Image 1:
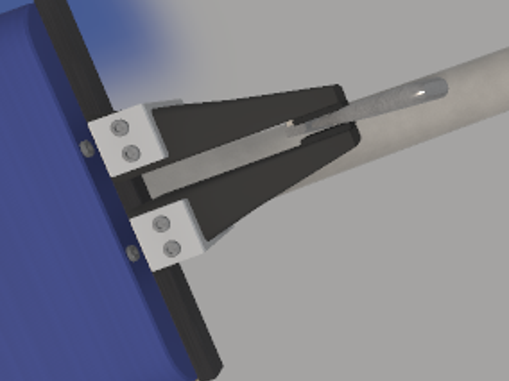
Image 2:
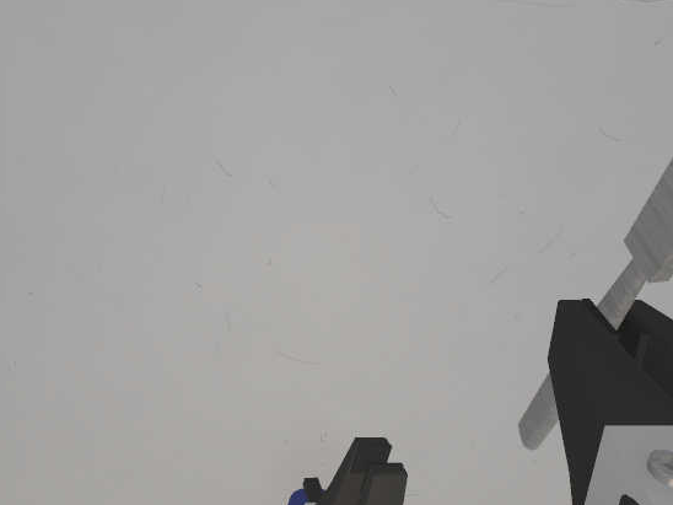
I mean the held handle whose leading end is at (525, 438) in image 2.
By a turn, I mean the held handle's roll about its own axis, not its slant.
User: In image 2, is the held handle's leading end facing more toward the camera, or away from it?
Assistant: away
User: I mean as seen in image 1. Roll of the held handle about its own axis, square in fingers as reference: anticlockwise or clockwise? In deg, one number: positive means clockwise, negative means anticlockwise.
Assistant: 7
